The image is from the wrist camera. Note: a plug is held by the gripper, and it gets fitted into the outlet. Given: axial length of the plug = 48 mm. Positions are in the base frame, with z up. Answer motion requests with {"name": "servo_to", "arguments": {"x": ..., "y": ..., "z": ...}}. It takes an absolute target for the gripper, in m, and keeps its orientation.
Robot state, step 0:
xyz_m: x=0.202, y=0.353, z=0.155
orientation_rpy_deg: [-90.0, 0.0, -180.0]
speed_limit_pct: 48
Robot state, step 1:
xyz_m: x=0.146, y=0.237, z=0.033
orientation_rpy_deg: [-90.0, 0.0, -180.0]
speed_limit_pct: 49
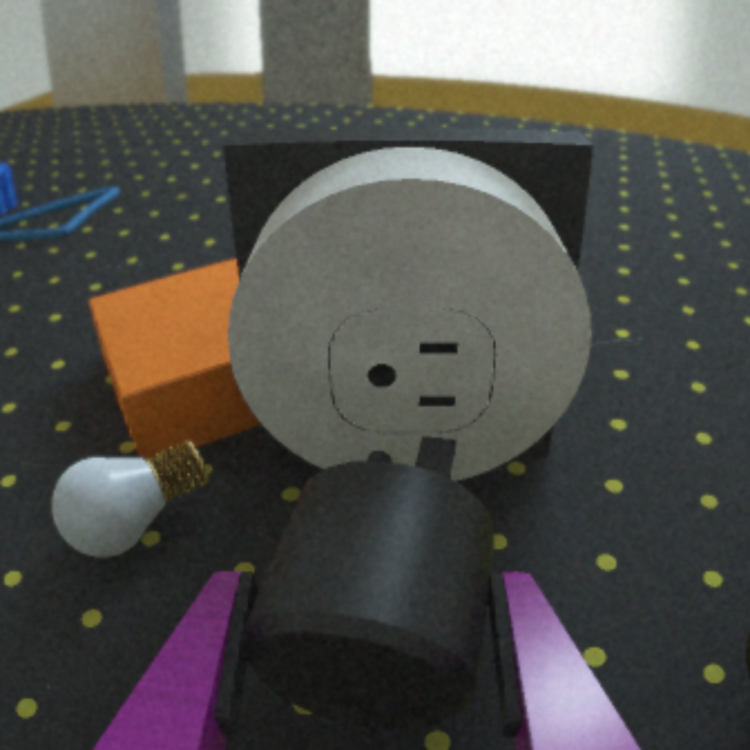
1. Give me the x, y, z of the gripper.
x=0.146, y=0.237, z=0.033
